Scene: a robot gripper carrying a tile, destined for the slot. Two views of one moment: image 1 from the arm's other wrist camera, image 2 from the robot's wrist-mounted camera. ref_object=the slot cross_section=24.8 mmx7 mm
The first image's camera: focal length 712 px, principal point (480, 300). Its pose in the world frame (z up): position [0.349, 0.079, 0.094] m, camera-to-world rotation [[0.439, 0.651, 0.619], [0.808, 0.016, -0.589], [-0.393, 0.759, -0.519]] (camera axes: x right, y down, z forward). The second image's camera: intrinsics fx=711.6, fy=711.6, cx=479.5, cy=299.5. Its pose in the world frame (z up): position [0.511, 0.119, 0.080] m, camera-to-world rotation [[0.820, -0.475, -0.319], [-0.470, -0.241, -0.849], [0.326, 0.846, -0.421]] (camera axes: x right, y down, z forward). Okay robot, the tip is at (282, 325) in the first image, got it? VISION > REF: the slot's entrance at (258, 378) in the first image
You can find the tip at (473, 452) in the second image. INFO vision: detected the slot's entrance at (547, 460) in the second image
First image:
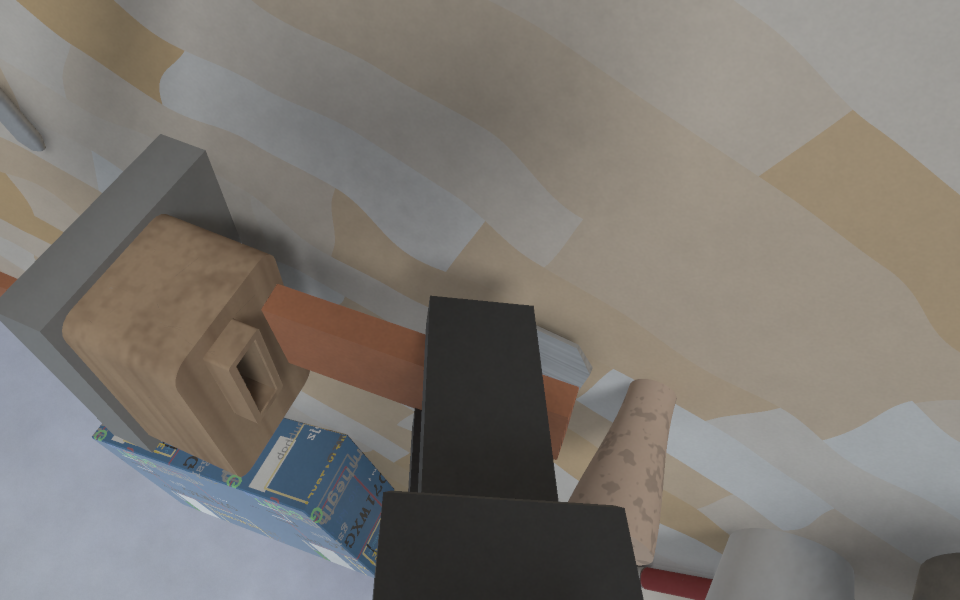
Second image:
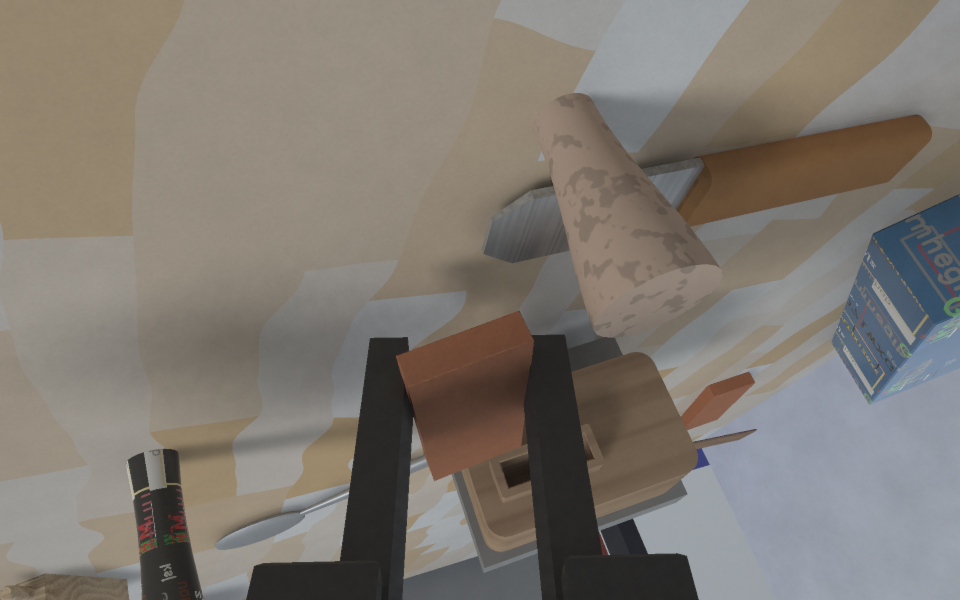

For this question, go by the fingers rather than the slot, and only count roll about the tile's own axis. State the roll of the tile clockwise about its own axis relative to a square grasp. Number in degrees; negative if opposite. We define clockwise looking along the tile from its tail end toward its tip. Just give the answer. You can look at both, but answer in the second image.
-21
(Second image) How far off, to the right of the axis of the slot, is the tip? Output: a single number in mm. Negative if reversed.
-20.1
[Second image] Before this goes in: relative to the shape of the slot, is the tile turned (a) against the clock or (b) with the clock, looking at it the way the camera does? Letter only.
a
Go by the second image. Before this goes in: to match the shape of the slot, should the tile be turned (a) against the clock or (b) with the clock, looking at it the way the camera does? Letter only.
b
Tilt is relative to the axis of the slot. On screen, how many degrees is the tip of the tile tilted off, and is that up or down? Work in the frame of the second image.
2°, down
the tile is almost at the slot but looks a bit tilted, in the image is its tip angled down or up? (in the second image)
its tip is angled down.
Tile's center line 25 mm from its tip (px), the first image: (386, 361)
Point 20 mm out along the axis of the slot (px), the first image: (332, 410)
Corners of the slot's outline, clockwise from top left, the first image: (254, 341), (276, 389), (261, 412), (237, 366)
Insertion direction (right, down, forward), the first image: [-0.92, -0.35, 0.19]
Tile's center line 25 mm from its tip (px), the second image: (470, 420)
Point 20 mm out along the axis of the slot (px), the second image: (555, 439)
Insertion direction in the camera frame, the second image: [-0.02, 0.45, 0.89]
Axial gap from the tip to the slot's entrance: 6.7 mm
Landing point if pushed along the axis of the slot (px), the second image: (473, 458)
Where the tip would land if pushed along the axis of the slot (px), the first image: (256, 314)
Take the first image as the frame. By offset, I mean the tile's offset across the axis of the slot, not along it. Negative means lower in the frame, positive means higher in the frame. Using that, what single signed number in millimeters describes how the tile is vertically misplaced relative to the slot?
+13.3 mm
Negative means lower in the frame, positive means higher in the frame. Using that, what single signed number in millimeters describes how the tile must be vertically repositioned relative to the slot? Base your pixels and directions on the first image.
-13.3 mm
